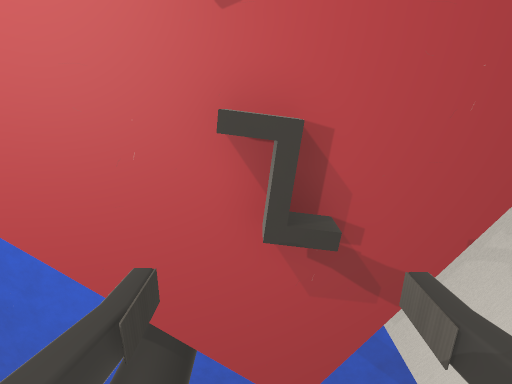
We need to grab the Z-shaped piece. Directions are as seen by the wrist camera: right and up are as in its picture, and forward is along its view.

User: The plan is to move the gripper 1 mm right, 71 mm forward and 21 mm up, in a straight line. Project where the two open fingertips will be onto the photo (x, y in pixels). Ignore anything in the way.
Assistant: (195, 218) and (348, 220)

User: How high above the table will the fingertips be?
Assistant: 34 mm

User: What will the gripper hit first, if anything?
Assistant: Nothing
